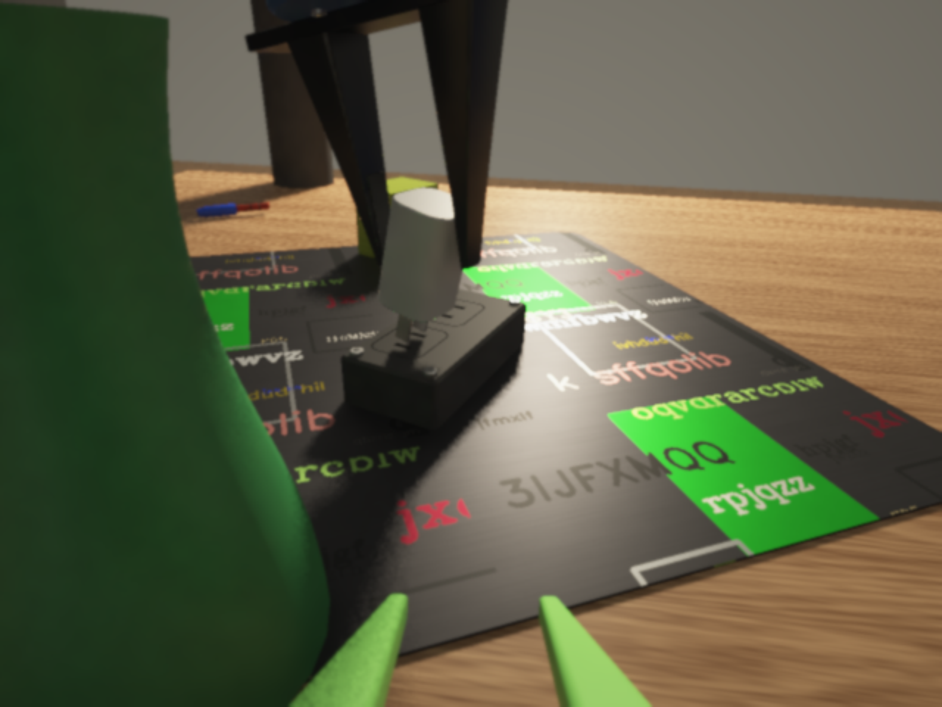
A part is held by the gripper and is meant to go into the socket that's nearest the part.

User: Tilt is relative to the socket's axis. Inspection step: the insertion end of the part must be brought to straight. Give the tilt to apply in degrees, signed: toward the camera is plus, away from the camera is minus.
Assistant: 7°
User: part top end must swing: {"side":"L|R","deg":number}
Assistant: {"side":"L","deg":10}
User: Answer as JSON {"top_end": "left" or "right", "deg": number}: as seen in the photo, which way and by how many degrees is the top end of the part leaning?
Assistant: {"top_end": "right", "deg": 10}
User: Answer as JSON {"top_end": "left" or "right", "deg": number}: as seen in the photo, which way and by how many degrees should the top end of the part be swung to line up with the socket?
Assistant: {"top_end": "left", "deg": 10}
